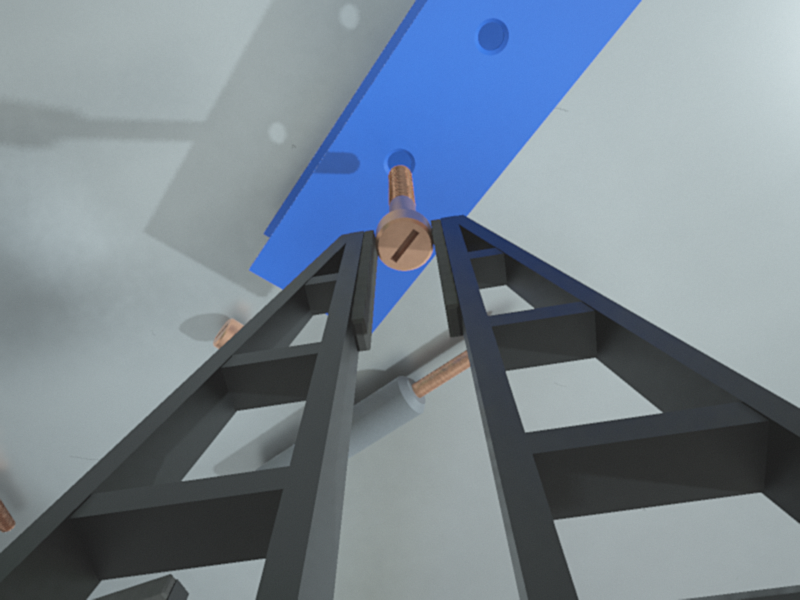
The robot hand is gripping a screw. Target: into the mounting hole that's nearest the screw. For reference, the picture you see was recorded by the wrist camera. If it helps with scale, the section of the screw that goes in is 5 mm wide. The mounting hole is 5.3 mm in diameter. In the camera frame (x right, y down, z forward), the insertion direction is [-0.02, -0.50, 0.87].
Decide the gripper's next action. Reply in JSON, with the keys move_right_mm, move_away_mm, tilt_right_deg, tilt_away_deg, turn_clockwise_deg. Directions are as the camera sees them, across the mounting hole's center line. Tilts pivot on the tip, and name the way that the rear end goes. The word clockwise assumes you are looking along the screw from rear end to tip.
{"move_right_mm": 0.1, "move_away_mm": 0.0, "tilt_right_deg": 0, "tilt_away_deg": 0, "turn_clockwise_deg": 0}
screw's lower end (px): [400, 176]
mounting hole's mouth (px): [399, 164]
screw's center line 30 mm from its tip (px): [403, 234]
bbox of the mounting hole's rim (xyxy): [387, 152, 411, 175]
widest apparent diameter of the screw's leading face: 23 px
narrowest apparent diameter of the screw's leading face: 22 px
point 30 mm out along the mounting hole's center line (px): [403, 216]
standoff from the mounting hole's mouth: 7.9 mm
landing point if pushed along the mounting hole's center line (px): [399, 164]
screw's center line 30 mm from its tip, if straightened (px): [404, 234]
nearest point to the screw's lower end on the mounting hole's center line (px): [400, 175]
